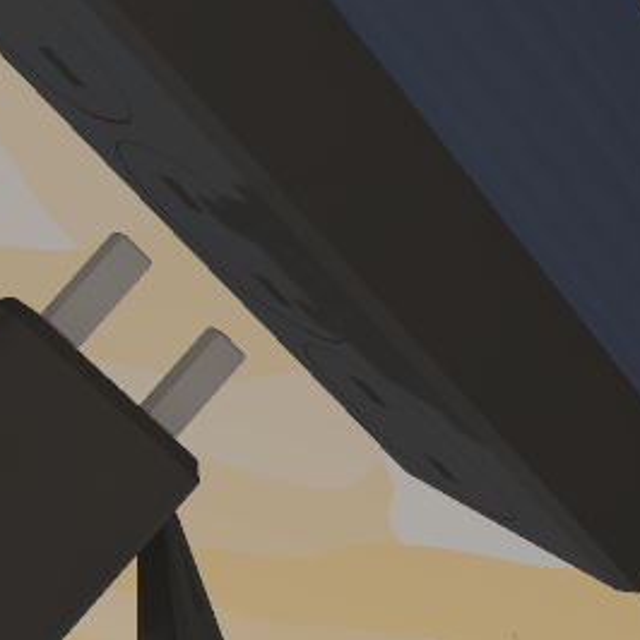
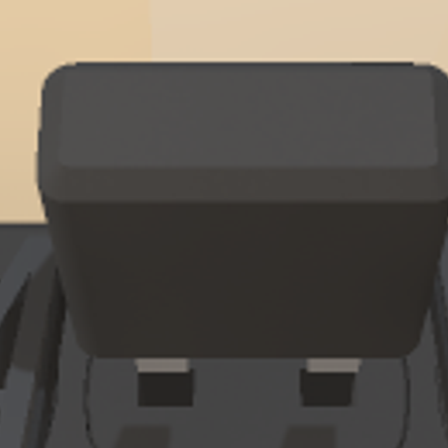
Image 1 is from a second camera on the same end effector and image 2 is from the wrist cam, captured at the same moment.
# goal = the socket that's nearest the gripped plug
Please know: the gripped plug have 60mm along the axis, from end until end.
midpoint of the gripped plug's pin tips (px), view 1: (182, 294)
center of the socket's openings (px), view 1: (228, 243)
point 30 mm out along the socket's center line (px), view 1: (94, 396)
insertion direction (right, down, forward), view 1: [0.66, -0.75, 0.02]
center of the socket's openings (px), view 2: (247, 387)
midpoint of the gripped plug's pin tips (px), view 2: (248, 358)
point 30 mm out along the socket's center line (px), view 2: (247, 294)
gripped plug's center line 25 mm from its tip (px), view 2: (248, 275)
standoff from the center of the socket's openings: 10 mm
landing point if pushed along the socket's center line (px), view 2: (248, 387)
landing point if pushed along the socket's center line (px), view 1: (228, 243)
